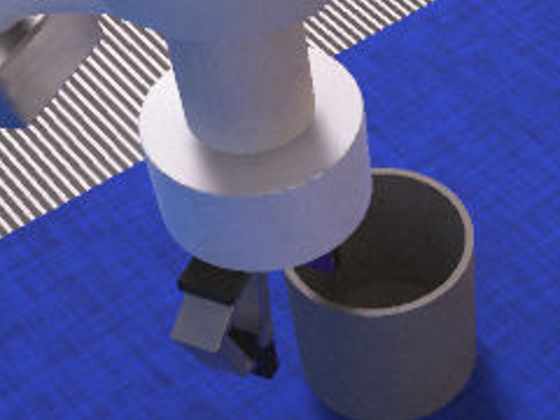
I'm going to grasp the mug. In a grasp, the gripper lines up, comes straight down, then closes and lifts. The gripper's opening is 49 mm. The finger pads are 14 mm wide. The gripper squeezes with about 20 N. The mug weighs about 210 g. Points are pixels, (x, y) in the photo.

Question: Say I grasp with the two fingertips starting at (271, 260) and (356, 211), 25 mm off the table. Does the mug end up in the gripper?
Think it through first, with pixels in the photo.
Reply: Way in: clear.
The fingers overlap it by 45 mm from their tips.
Width at the pads: 11 mm
Once gripped, the pads press on it head-on.
Weight: about 210 g
Center of mass: (376, 298), 56 mm horizontally from the middle of where it's gripped
The pads can hold that.
Answer: Yes.
